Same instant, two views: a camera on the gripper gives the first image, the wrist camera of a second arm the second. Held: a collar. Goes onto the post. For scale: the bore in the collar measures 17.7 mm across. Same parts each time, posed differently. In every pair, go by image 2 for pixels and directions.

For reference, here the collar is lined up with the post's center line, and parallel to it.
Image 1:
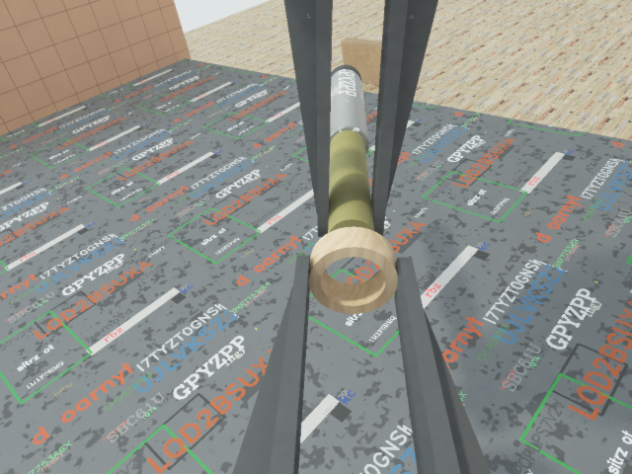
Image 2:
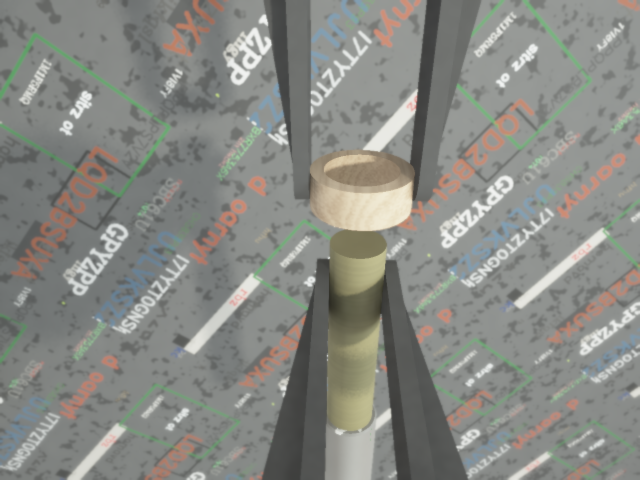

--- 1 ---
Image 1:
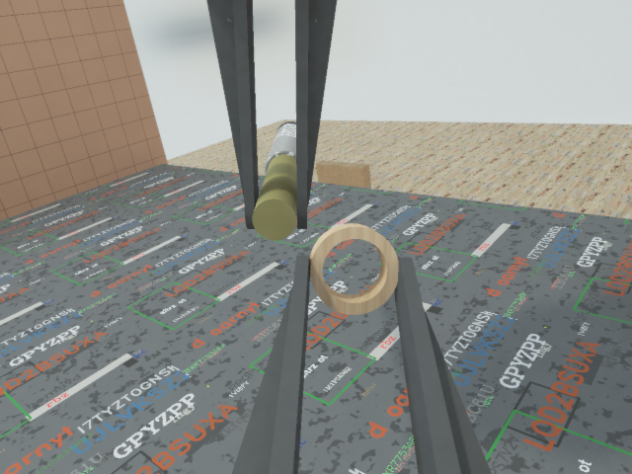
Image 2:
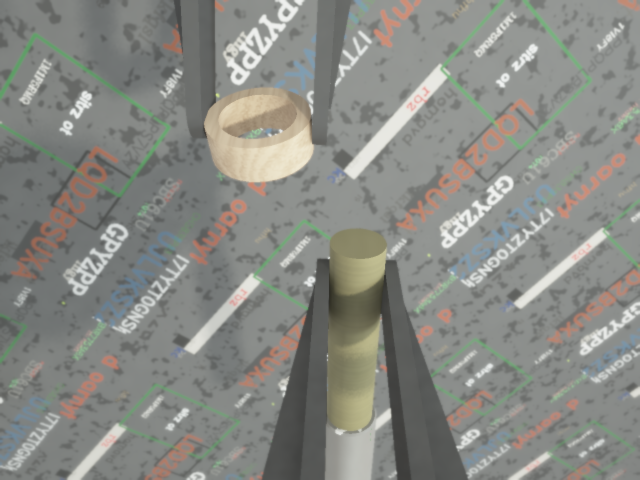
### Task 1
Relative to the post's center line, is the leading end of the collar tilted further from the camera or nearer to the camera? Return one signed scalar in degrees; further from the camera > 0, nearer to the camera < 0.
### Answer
15
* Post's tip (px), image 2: (358, 242)
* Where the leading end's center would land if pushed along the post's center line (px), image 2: (268, 229)
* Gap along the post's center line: 22.4 mm

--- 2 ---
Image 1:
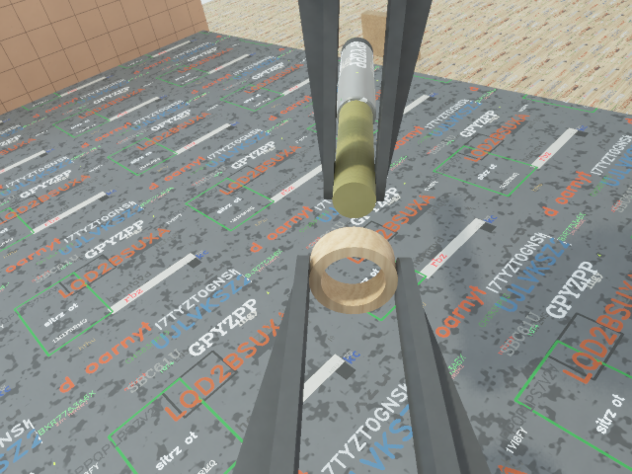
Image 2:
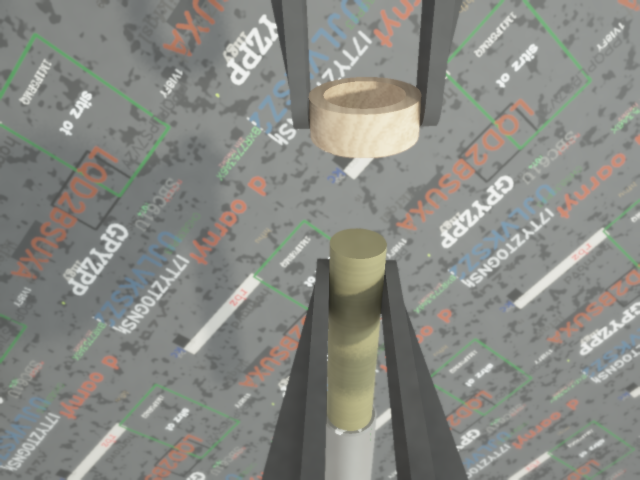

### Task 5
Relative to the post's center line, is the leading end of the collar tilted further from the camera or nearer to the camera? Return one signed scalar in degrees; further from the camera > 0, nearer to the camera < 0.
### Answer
3
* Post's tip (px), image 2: (358, 242)
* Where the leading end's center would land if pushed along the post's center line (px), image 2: (358, 238)
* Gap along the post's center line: 27.7 mm

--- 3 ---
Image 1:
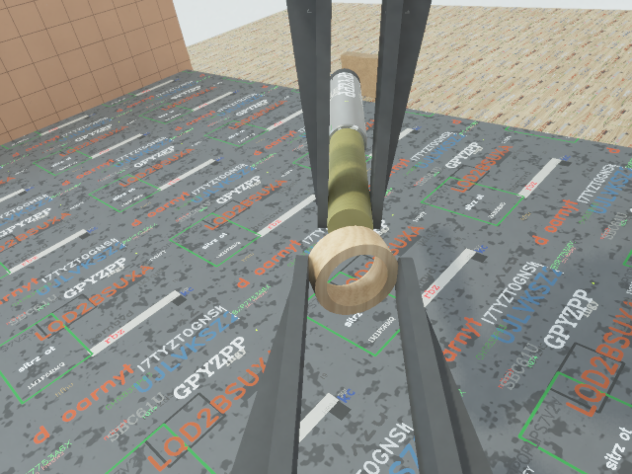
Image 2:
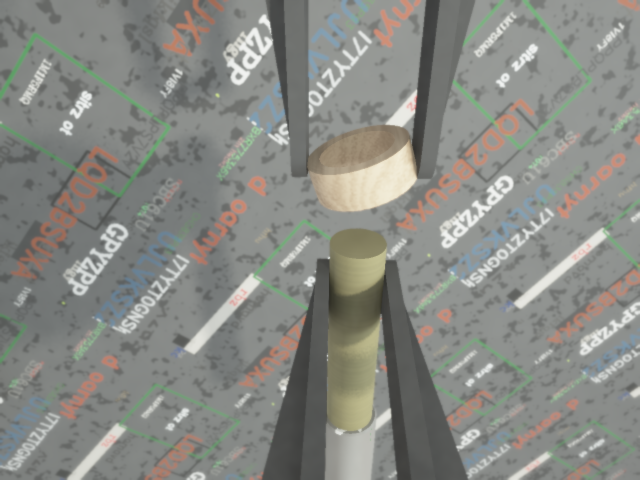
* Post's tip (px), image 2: (358, 242)
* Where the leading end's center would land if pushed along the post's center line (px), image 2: (363, 241)
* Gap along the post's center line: 16.1 mm

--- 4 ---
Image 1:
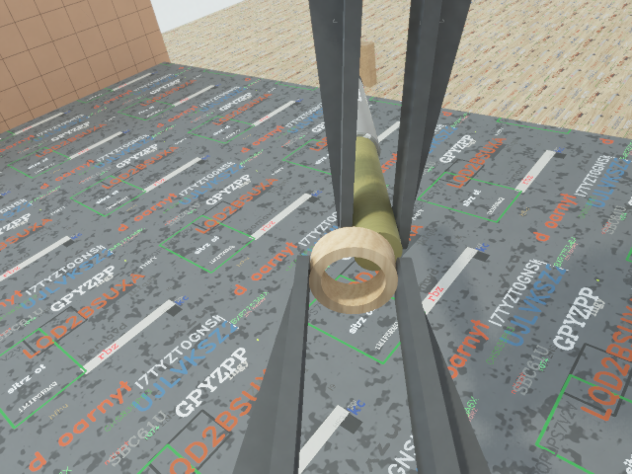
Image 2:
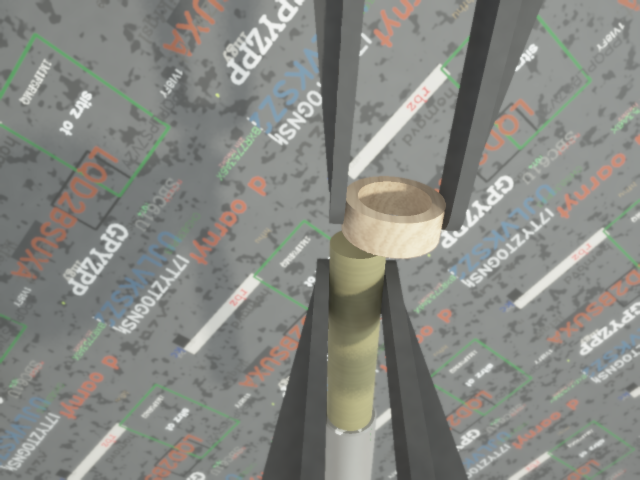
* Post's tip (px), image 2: (358, 242)
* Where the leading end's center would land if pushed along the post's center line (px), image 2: (388, 242)
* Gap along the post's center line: 3.2 mm

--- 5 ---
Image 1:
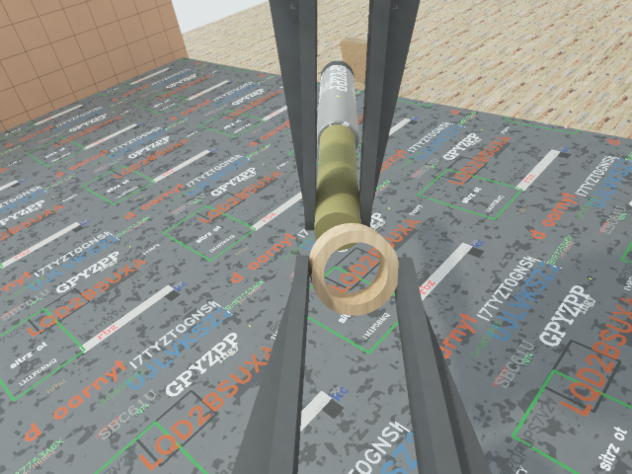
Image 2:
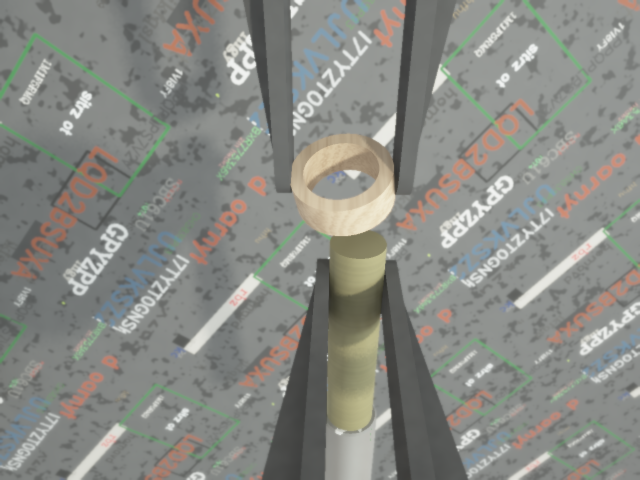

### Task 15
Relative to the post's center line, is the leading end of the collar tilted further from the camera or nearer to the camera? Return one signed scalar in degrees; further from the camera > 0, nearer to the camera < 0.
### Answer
23
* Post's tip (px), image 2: (358, 242)
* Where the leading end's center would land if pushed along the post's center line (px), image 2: (344, 236)
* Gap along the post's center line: 11.4 mm
